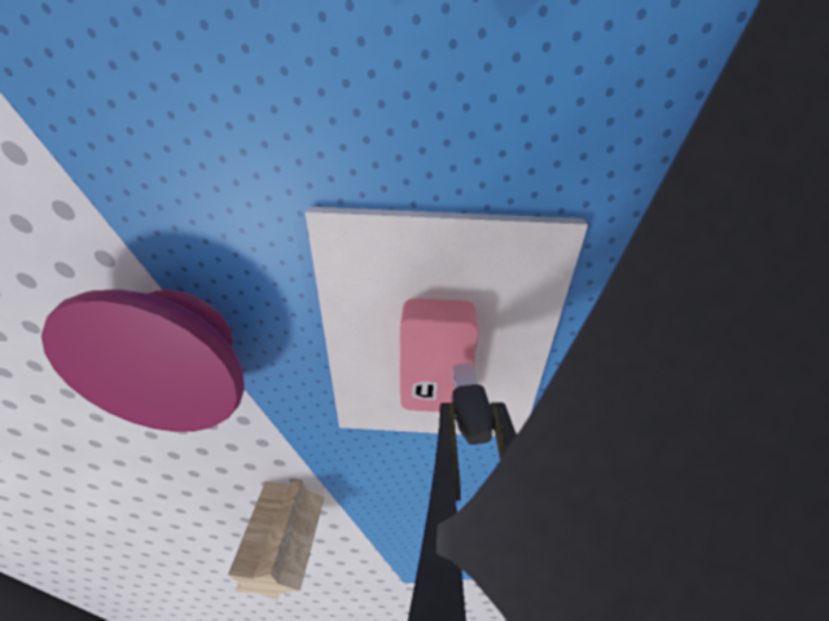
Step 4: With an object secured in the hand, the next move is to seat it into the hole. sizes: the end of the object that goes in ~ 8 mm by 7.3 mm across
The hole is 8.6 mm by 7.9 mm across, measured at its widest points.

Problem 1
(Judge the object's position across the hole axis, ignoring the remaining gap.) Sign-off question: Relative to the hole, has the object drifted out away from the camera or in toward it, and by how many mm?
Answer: In toward the camera, 19.6 mm

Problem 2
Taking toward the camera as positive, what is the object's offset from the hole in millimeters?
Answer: 19.6 mm

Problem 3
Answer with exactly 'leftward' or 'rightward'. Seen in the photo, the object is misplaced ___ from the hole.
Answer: rightward

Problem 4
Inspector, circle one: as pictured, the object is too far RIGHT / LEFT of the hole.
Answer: Right

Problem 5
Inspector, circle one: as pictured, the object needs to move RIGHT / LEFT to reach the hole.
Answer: Left

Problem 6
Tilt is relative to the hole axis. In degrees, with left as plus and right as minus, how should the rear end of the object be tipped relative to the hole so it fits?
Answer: +9°
